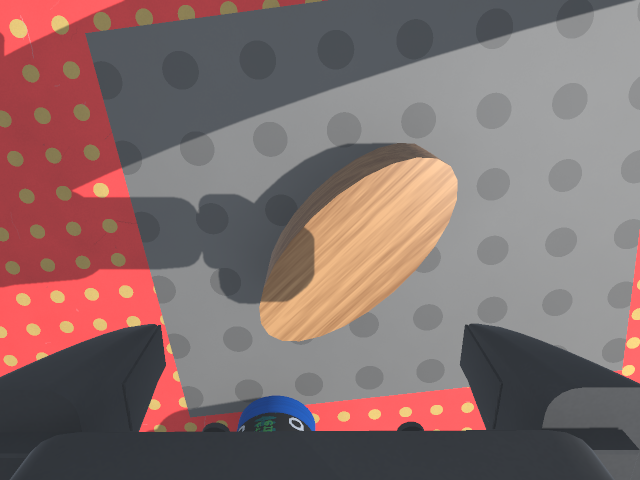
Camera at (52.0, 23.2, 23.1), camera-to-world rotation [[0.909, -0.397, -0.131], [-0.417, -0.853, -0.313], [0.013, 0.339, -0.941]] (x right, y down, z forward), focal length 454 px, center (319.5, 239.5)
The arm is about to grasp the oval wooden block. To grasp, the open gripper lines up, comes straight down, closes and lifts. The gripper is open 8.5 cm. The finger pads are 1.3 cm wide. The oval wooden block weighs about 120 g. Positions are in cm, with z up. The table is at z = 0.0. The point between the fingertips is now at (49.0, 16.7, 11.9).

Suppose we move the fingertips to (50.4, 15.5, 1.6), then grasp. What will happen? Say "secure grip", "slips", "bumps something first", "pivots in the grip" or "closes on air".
secure grip

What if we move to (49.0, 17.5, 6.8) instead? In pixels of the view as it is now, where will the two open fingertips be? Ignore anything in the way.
(195, 255) and (415, 255)

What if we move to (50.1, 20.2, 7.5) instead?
(178, 182) and (421, 183)

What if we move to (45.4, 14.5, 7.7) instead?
(147, 361) and (361, 360)

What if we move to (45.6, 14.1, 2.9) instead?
(189, 308) and (359, 308)

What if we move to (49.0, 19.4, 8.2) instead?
(155, 222) and (403, 222)

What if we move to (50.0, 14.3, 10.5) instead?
(244, 367) and (502, 366)

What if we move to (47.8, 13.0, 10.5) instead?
(203, 419) and (451, 417)

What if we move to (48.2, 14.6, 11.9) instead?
(178, 408) and (460, 407)
